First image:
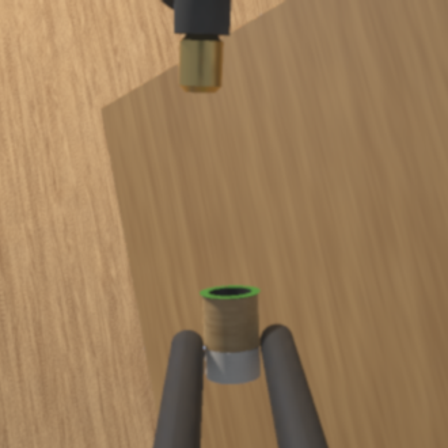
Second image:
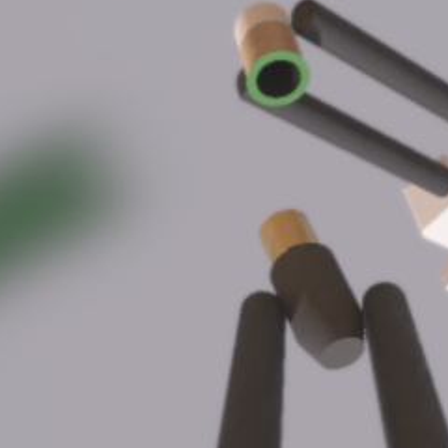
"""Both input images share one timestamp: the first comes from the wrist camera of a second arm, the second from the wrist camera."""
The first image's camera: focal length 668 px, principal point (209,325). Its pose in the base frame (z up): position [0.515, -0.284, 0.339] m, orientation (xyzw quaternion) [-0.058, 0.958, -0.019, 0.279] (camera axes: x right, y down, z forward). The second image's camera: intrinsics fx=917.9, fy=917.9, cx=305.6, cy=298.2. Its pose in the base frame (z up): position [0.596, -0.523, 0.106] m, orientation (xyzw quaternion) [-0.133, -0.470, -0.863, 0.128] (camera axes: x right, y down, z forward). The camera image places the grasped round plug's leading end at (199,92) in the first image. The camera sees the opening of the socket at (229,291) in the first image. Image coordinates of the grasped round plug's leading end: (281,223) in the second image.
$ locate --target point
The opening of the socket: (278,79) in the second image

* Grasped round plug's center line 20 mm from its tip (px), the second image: (311,288)
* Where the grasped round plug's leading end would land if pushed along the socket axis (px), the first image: (209,287)
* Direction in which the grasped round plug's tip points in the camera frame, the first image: [-0.04, 0.93, 0.35]
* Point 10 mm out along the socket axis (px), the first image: (228,255)
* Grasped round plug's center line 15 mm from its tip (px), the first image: (201,30)

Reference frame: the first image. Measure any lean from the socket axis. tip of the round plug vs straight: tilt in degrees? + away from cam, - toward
+5.7°
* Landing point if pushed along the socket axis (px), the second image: (243,82)

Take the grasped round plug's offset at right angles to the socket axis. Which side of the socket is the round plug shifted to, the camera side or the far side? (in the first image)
The far side, 7 mm.

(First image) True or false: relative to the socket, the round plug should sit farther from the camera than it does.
False
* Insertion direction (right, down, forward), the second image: [-0.20, -0.74, 0.64]

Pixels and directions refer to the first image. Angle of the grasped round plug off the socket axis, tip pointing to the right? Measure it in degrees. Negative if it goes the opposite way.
-5.1

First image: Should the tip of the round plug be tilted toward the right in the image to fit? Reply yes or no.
yes
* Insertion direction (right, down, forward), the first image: [0.05, 0.96, 0.26]
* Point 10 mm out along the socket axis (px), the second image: (285,102)
